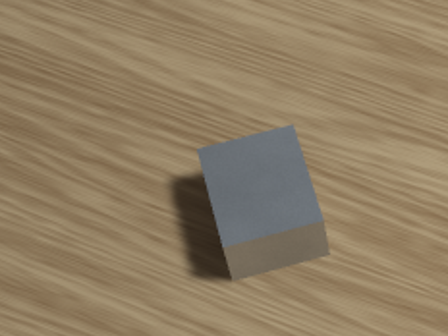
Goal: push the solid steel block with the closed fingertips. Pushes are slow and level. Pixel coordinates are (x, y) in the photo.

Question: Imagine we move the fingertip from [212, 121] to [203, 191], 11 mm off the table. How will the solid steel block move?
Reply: It slides, and turns counterclockwise by about 20° (seen from above).
